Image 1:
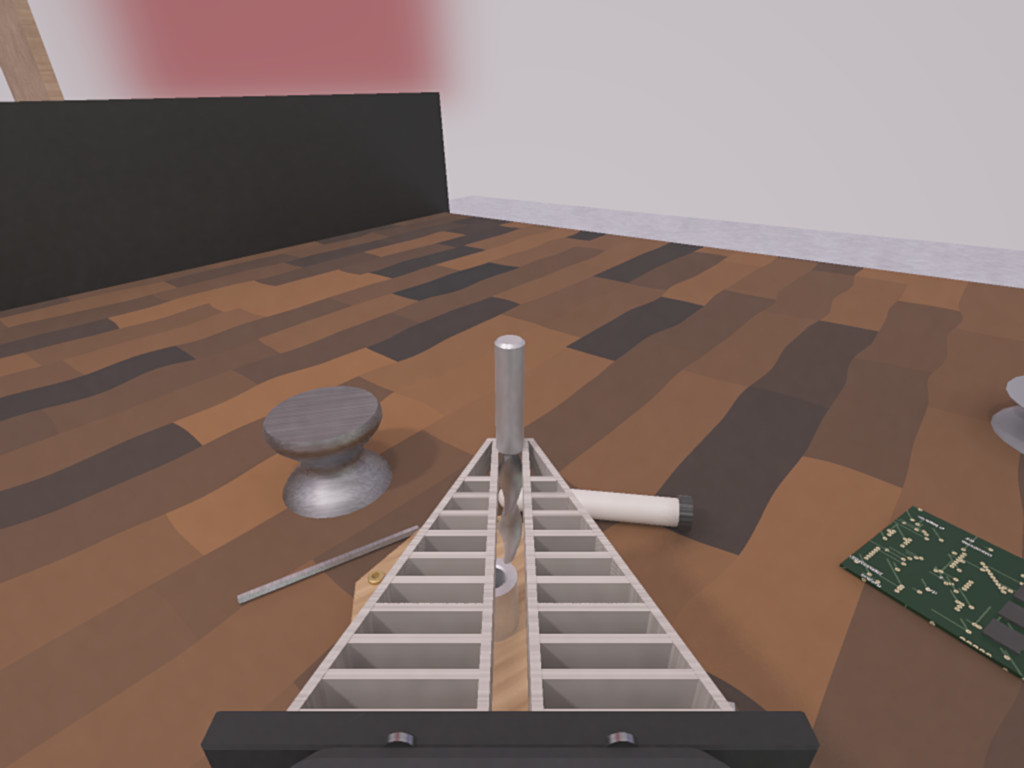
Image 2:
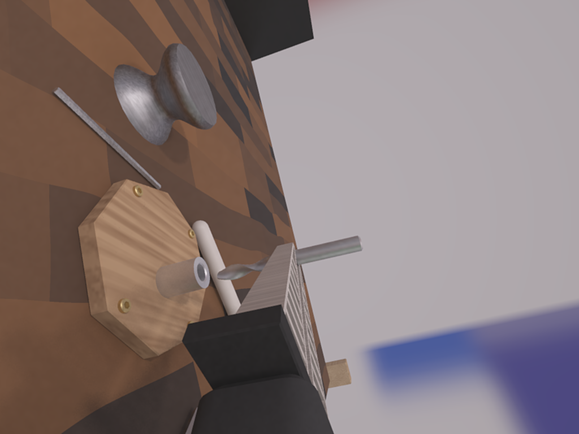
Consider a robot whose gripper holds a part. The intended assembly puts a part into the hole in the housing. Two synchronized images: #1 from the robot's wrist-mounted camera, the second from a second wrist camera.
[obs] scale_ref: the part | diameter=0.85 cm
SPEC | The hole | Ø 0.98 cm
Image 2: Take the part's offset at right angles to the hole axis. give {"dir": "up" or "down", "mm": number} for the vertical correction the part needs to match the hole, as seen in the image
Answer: {"dir": "up", "mm": 4.0}

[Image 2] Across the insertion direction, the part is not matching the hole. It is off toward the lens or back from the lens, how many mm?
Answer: Back from the lens, 5.9 mm.

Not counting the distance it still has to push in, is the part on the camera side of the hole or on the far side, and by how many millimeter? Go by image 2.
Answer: On the far side, 5.9 mm.

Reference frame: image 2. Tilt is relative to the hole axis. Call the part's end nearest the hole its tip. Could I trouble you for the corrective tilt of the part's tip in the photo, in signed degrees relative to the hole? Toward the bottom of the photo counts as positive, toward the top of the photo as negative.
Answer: +2°
